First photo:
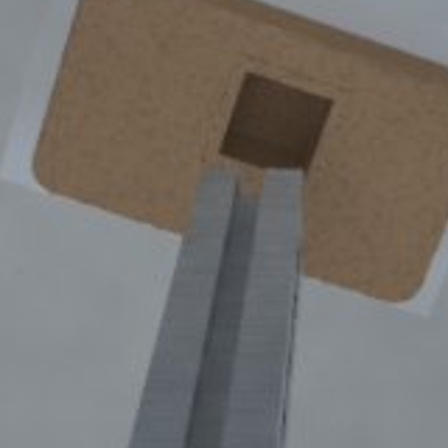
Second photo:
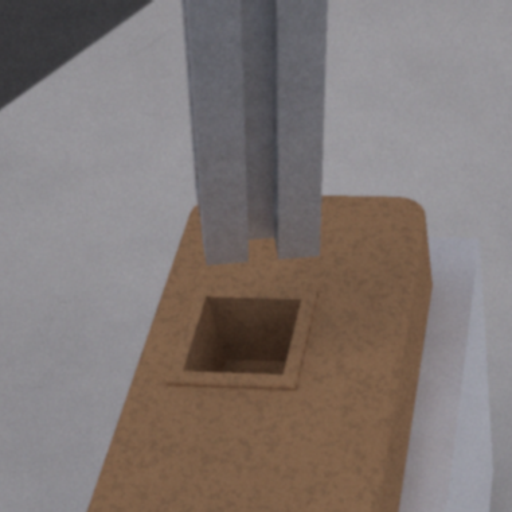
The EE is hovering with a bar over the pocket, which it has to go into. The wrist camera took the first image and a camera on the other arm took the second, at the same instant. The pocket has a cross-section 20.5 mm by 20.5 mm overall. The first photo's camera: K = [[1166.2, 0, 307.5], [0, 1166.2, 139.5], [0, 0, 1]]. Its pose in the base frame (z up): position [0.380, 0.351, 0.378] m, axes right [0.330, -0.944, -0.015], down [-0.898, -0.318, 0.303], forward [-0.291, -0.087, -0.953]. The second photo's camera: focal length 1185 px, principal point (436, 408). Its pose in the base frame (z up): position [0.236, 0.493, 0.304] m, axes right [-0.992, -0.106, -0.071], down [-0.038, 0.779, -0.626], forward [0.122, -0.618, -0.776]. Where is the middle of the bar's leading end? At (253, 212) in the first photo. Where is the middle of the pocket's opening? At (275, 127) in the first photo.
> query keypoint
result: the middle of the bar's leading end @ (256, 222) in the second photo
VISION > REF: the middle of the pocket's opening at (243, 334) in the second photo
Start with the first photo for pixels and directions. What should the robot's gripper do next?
Swing the bar's rear end 10 deg towards the camera, pivoting on its tip. Roll it 19 deg clockwise, as seen from its rear end. Move the bar 2 mm right and 9 mm towards the camera. Then slide it straight in.
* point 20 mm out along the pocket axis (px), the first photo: (271, 156)
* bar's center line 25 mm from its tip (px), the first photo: (241, 282)
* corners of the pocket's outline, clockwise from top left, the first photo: (246, 70), (334, 100), (303, 182), (217, 154)
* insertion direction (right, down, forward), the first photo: [0.01, -0.30, 0.95]
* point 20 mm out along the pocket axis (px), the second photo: (222, 263)
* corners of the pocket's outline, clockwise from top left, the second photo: (205, 296), (301, 299), (283, 374), (182, 371)
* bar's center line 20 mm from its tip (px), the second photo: (254, 133)
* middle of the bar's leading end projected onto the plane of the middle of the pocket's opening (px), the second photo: (285, 337)
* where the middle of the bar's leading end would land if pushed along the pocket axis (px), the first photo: (261, 162)
